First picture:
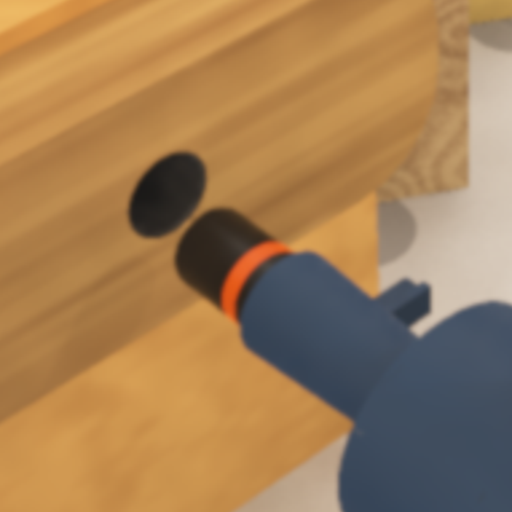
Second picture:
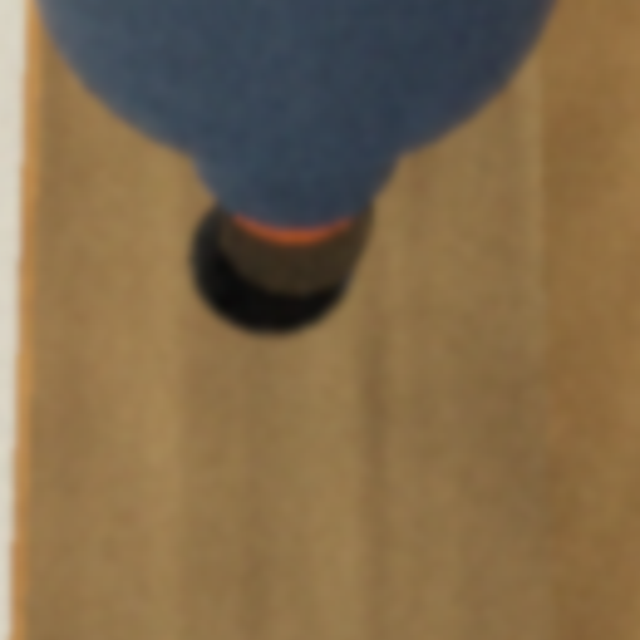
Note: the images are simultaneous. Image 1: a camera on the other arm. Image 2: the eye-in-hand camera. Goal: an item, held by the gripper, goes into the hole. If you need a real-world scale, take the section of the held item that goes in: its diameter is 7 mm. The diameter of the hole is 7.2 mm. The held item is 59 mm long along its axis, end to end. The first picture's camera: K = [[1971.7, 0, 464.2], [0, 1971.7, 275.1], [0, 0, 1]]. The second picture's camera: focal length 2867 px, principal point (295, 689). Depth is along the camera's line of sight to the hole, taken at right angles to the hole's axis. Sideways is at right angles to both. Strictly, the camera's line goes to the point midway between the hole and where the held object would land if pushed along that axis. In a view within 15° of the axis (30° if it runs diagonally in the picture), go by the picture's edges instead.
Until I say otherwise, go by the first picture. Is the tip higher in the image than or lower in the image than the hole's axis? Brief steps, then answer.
Tip at (207, 244), hole at (168, 195)
Gap along the axis ≈ 5.8 mm
Pushed straight in, it lands at (162, 209)
Its miss has a component of 15.1 px down in the image
Scale that way ≈ 12.56 px/mm
Offset = 15.1 / 12.56 = 1.2 mm
Answer: lower

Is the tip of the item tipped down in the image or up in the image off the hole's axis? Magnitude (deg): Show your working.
Tip at (207, 244)
30 mm back along its center line: (477, 448)
If it were straight, that would be at (477, 448)
The difference has a component of 0.0 px up in the image
At about 14.23 px/mm, that's 0.0 / 14.23 = 0.0 mm
Its rear end leans asin(0.0 / 30) = 0° that way
Answer: 0°
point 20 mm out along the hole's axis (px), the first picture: (335, 320)
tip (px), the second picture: (295, 223)
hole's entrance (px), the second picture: (272, 258)
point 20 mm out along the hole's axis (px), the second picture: (268, 61)
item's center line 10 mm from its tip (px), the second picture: (295, 124)
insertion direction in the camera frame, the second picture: [0.00, 0.25, 0.97]
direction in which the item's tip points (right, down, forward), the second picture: [0.00, 0.25, 0.97]
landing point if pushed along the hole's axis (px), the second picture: (295, 273)

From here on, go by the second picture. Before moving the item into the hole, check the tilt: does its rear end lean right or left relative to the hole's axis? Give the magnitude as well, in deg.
0°
